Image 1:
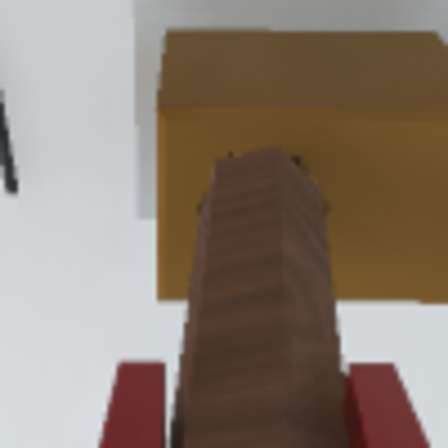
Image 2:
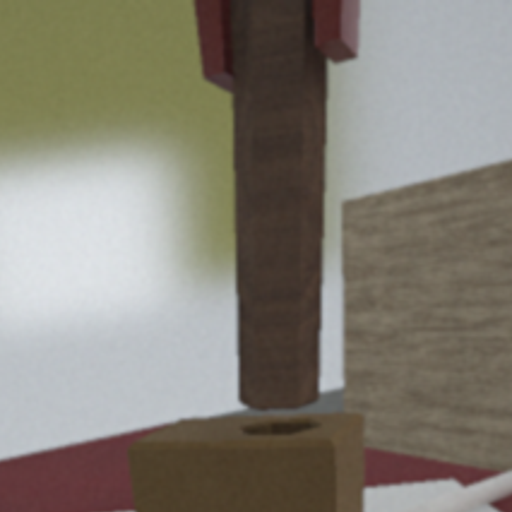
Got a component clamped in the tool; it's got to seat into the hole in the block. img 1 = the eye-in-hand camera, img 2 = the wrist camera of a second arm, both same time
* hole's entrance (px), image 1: (263, 209)
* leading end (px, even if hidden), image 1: (259, 201)
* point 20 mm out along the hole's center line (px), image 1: (269, 253)
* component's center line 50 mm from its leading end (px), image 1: (258, 335)
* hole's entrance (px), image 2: (279, 426)
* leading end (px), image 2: (278, 404)
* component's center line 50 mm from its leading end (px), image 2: (279, 194)
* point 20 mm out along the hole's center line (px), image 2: (276, 351)
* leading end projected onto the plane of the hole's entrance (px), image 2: (279, 429)
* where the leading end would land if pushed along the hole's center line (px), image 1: (258, 188)
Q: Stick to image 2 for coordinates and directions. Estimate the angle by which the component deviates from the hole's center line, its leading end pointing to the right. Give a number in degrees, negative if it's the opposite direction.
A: -3
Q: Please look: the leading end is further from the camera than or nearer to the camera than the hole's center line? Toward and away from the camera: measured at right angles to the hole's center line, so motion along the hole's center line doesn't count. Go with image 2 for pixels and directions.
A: nearer
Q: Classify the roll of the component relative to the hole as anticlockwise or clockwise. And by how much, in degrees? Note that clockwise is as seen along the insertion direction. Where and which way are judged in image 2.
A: anticlockwise, 15°
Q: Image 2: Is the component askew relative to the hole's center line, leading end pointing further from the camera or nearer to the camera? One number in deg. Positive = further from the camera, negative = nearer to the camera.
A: 0
